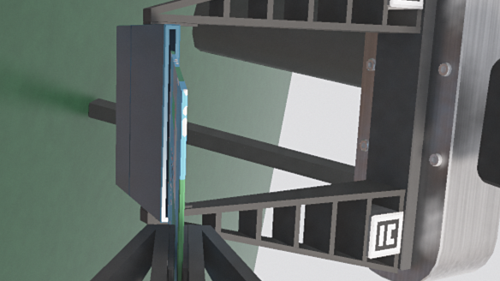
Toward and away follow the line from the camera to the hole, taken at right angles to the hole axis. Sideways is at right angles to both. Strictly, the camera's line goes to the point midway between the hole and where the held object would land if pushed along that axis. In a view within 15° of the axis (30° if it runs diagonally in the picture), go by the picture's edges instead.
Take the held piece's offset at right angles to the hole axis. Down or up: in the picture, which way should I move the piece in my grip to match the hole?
up

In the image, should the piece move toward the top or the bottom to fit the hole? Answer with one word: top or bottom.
top

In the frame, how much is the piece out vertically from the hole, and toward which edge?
6.4 mm, toward the bottom edge

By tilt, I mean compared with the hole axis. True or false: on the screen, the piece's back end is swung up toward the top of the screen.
False

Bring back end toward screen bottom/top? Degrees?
Toward screen top, 9°

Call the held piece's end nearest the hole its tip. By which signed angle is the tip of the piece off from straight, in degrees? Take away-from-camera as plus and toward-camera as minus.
+15°

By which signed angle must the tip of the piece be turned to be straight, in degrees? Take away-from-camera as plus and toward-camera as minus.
-15°

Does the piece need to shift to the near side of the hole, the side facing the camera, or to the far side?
far
